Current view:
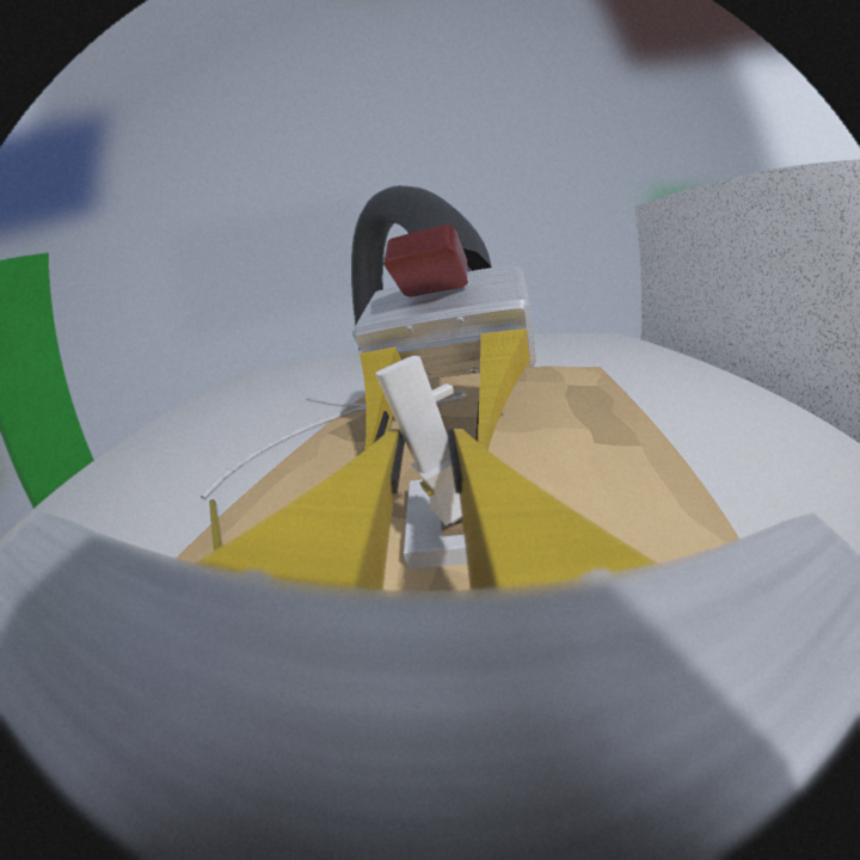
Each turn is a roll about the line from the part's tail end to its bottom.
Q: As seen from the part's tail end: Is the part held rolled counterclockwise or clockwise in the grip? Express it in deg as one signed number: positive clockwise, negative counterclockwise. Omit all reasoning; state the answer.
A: -25
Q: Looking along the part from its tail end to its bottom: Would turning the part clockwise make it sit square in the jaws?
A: yes
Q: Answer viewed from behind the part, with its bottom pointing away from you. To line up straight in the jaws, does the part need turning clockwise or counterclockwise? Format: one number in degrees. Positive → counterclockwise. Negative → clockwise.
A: -25
